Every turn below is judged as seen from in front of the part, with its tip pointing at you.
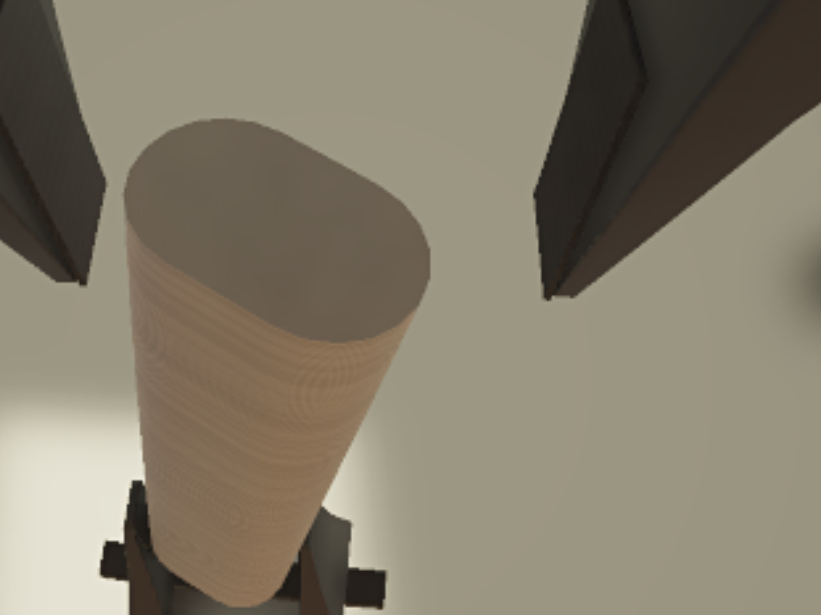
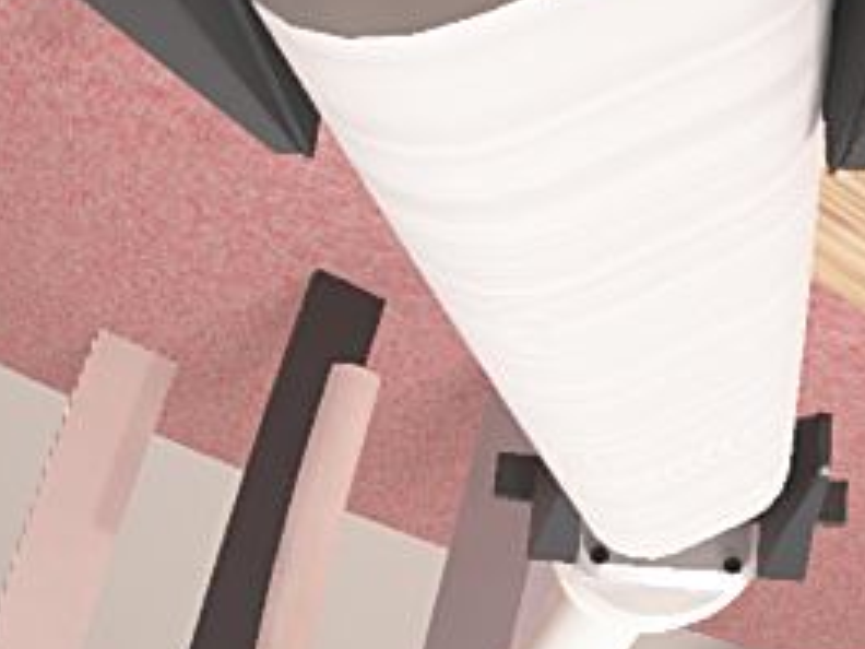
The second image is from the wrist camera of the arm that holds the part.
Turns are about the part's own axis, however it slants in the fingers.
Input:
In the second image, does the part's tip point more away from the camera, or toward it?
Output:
Away
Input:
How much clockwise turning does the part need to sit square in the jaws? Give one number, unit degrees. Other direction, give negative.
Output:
-25
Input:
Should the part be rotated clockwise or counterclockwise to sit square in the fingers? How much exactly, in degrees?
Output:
Counterclockwise, 25 degrees
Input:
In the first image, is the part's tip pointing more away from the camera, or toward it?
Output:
Toward
